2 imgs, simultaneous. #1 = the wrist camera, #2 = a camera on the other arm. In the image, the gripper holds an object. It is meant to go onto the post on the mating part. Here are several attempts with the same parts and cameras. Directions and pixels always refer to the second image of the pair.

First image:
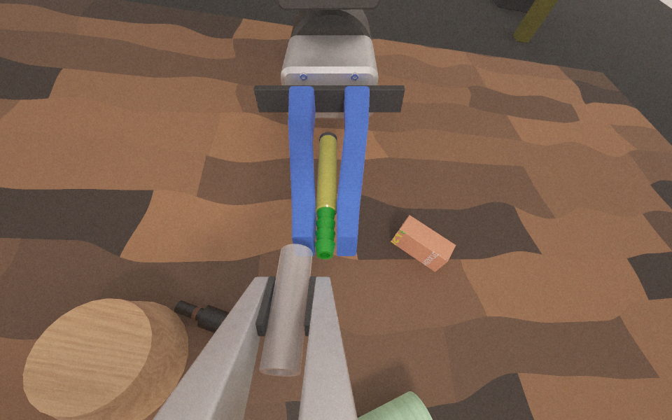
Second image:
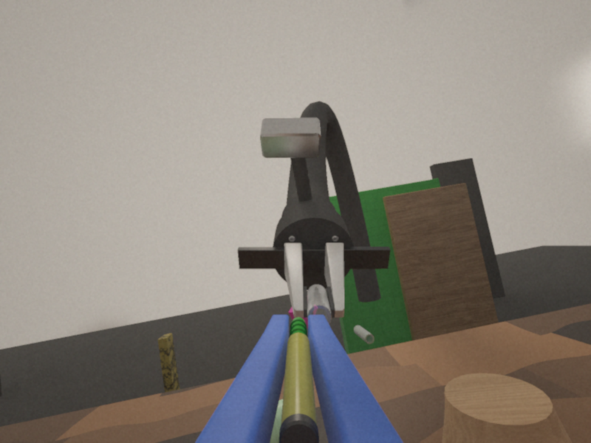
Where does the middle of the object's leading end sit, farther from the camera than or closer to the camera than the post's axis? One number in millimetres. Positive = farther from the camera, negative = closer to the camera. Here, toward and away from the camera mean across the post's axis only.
-2.3
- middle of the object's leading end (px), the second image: [319, 316]
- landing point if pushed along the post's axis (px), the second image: [319, 317]

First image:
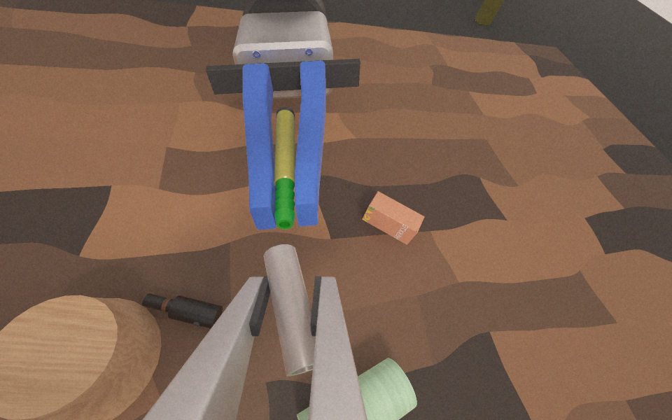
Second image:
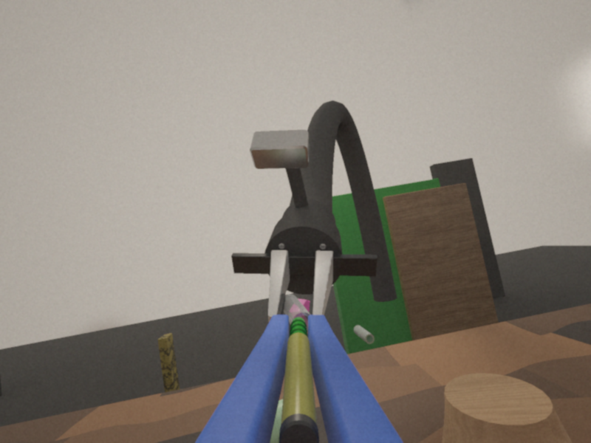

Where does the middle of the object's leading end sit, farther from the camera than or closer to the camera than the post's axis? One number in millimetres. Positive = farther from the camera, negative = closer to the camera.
4.2
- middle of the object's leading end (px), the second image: [302, 323]
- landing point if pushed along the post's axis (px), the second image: [303, 331]

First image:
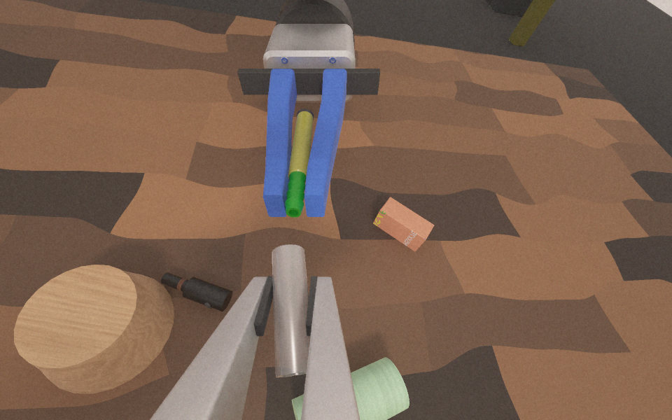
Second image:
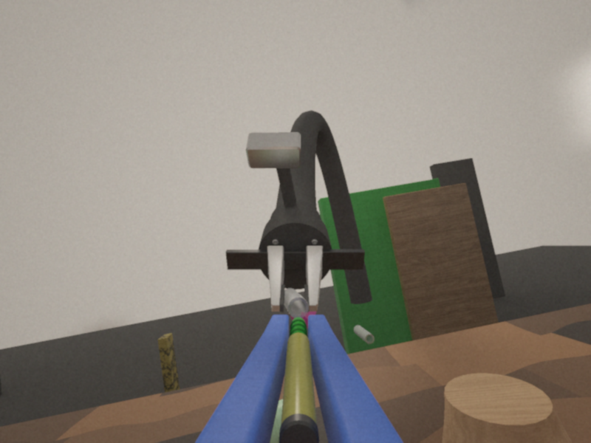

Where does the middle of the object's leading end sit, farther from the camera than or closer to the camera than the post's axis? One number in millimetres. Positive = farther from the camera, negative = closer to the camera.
-1.3
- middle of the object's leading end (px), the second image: [298, 308]
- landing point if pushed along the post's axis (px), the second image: [298, 321]

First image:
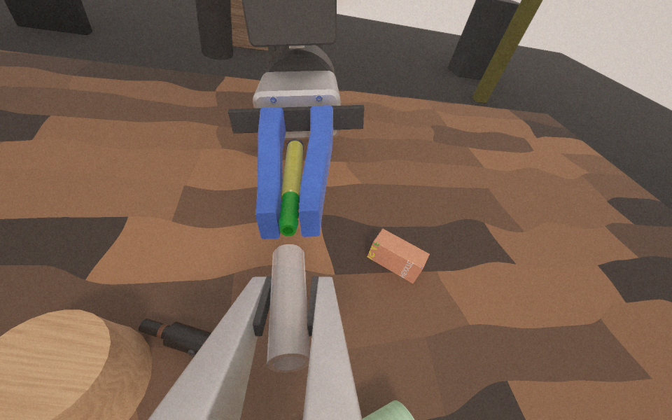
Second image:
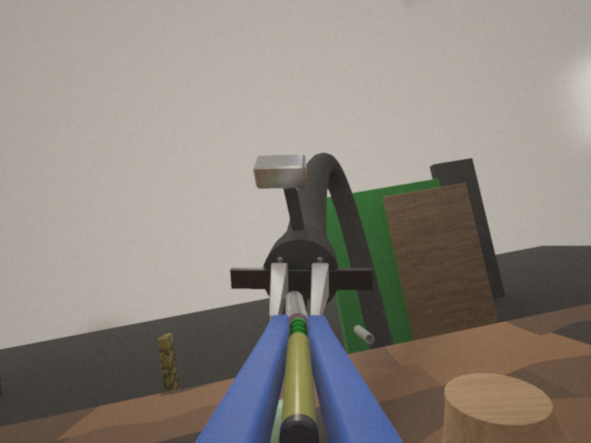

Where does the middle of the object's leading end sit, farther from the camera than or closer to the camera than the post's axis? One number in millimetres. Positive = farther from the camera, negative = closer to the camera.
4.1
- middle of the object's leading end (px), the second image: [297, 323]
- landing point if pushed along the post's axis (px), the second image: [297, 331]
